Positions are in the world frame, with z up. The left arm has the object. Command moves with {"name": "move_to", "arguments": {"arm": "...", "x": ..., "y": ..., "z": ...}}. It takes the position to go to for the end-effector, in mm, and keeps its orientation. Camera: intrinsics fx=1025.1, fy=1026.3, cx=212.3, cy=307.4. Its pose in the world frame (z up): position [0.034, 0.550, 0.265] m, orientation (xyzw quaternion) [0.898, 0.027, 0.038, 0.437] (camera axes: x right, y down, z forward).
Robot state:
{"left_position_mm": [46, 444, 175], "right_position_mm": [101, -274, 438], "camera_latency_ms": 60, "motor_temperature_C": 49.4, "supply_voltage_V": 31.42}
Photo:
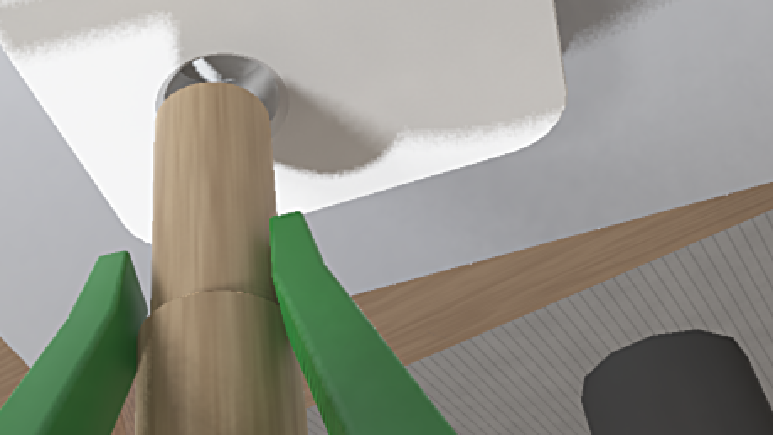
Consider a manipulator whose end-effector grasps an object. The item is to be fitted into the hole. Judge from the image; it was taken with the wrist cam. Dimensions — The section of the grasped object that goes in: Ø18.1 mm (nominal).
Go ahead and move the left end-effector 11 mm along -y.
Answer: {"name": "move_to", "arguments": {"arm": "left", "x": 46, "y": 433, "z": 175}}
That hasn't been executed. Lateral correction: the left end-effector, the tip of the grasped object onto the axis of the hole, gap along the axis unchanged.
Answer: {"name": "move_to", "arguments": {"arm": "left", "x": 48, "y": 441, "z": 175}}
